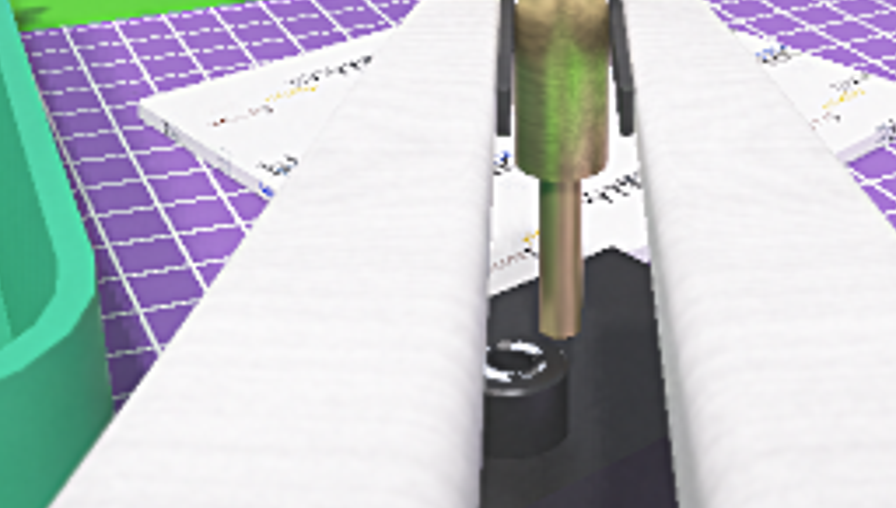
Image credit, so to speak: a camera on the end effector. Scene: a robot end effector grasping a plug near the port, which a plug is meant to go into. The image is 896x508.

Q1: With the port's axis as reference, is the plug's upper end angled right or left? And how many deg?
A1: Right, 1°
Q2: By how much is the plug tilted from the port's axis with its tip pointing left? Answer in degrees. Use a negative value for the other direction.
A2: 1
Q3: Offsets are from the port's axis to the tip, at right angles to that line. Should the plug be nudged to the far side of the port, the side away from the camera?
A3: No
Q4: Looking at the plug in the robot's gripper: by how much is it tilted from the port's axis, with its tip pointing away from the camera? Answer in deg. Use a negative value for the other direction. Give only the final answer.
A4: 0
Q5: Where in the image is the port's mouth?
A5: (509, 360)
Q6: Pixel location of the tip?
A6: (560, 332)
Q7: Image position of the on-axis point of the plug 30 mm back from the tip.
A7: (561, 37)
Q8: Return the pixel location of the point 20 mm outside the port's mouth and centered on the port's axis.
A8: (506, 168)
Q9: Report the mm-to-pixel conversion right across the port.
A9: 10.9
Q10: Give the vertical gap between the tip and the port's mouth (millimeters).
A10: 1 mm
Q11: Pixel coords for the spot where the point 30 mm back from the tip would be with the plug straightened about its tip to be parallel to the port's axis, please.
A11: (558, 37)
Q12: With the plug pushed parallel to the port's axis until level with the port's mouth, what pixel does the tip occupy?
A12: (560, 342)
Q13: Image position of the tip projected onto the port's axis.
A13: (509, 350)
